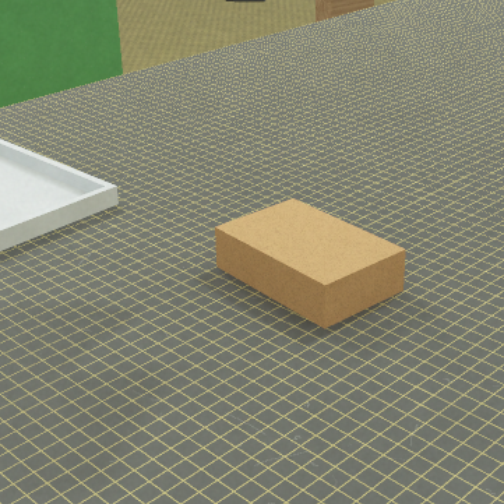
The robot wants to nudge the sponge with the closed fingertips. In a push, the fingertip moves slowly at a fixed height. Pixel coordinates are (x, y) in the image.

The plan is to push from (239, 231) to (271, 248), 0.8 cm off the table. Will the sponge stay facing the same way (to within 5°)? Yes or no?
Yes
